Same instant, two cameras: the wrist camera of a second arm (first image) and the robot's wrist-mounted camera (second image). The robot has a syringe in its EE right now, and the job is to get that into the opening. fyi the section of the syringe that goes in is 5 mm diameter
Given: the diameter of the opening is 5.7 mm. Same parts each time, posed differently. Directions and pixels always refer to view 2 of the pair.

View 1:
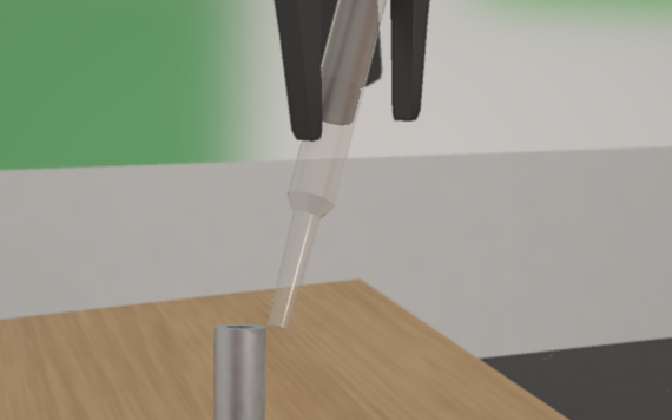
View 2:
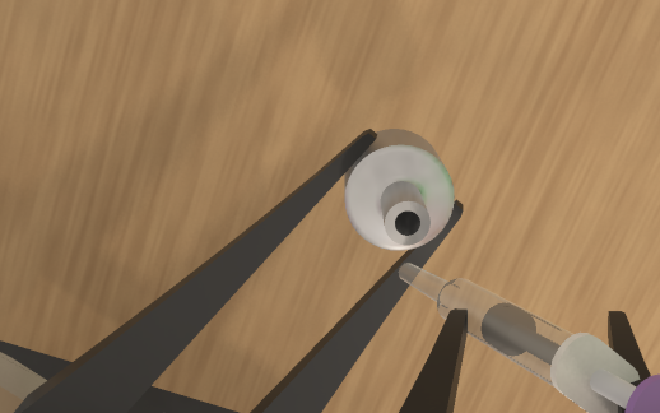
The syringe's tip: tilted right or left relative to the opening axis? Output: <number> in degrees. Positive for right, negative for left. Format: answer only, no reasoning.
-20
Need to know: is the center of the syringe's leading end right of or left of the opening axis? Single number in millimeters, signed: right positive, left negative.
-2.8
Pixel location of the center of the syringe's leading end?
x=406, y=271
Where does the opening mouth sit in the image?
x=407, y=223
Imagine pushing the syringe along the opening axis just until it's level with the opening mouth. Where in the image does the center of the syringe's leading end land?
x=406, y=270

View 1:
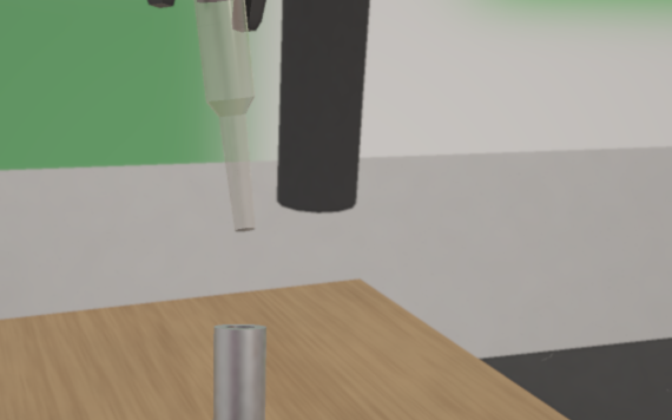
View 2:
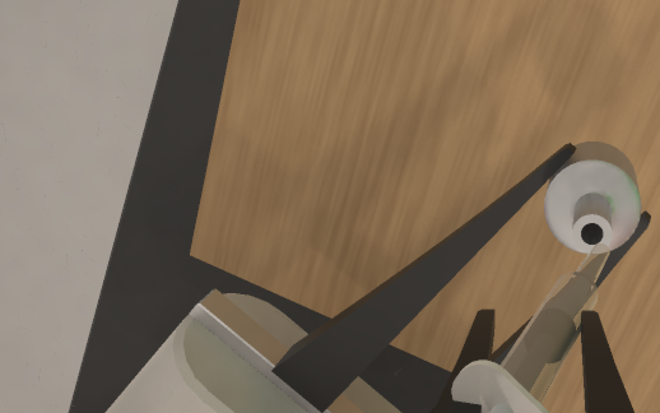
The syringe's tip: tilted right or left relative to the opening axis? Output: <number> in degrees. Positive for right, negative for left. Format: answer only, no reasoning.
12
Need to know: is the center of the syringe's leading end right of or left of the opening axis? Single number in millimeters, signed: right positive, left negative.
2.2
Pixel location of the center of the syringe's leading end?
x=601, y=251
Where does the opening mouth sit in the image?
x=592, y=234
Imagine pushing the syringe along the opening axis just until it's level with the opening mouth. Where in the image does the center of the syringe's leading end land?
x=600, y=229

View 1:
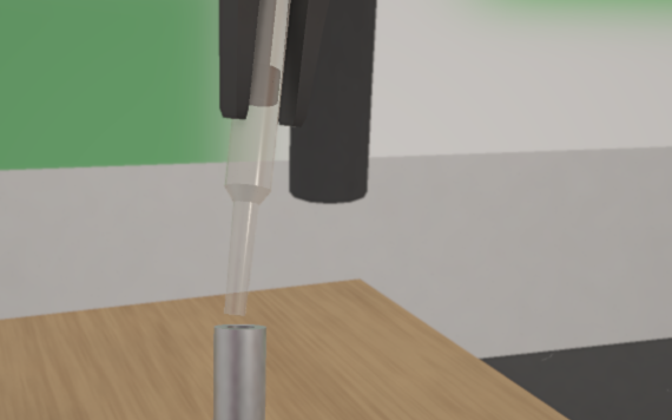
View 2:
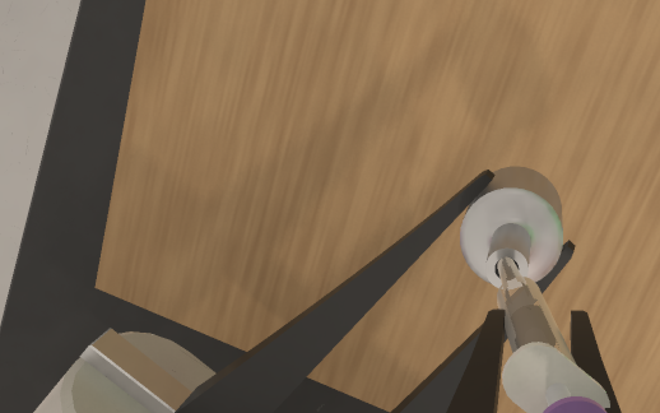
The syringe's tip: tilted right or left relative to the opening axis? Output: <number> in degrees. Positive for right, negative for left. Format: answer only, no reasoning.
-8
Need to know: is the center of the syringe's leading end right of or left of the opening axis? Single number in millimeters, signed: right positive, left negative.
-0.3
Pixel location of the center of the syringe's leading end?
x=506, y=265
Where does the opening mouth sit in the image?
x=506, y=269
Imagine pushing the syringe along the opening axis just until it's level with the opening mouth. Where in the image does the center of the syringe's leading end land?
x=506, y=262

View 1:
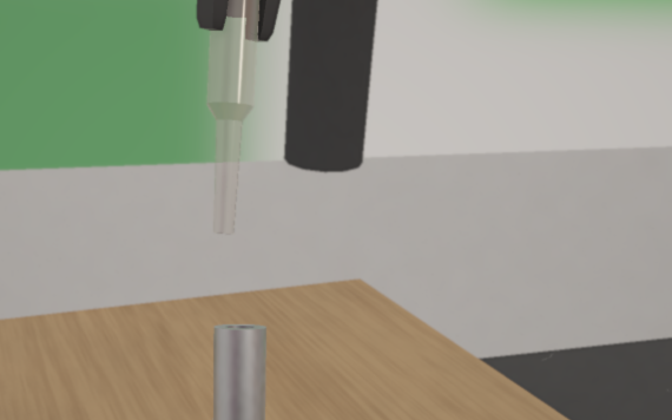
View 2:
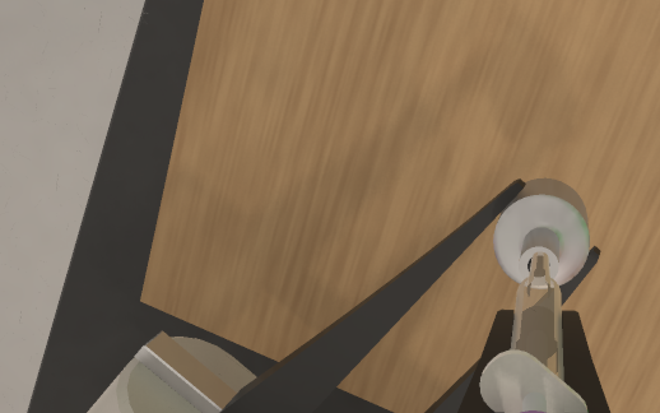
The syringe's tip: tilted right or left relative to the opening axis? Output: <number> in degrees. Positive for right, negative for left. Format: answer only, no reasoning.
-1
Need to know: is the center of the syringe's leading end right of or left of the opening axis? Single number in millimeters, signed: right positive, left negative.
1.0
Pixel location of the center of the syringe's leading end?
x=540, y=259
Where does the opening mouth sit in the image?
x=538, y=266
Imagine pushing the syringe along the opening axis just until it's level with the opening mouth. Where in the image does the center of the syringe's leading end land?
x=542, y=242

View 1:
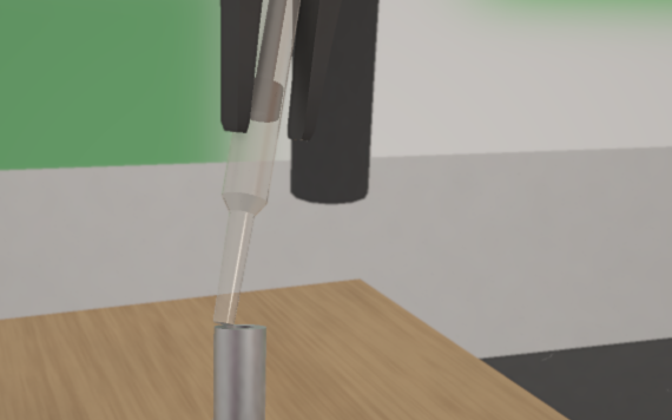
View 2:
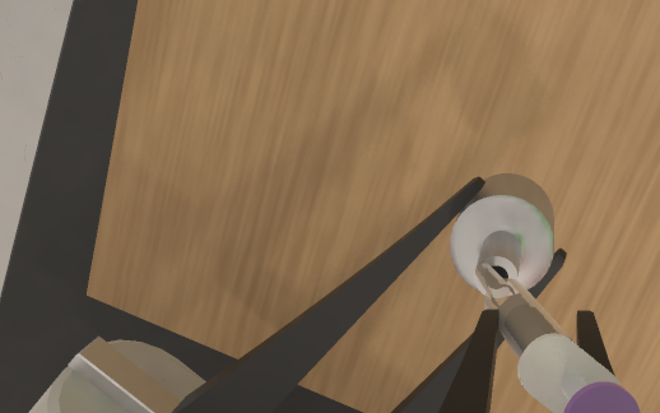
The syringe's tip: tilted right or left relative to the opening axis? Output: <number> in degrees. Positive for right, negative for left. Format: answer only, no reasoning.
-14
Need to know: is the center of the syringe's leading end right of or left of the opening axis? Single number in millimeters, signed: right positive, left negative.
-3.1
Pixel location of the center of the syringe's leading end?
x=483, y=271
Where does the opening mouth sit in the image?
x=496, y=277
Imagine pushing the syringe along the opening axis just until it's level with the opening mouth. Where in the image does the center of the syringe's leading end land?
x=483, y=270

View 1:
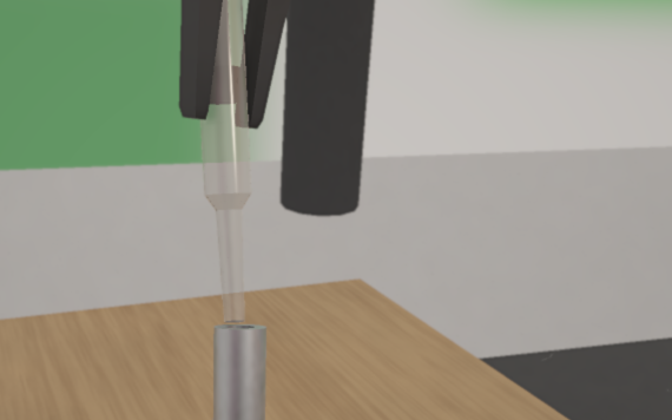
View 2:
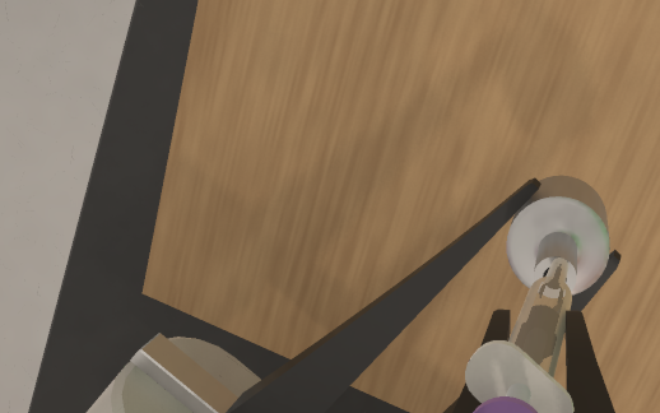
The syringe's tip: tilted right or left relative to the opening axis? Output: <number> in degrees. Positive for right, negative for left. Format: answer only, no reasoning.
3
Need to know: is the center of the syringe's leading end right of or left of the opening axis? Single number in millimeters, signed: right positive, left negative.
0.9
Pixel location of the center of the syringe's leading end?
x=560, y=266
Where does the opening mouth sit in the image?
x=555, y=277
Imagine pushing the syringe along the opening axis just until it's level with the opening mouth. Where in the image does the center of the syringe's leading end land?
x=560, y=265
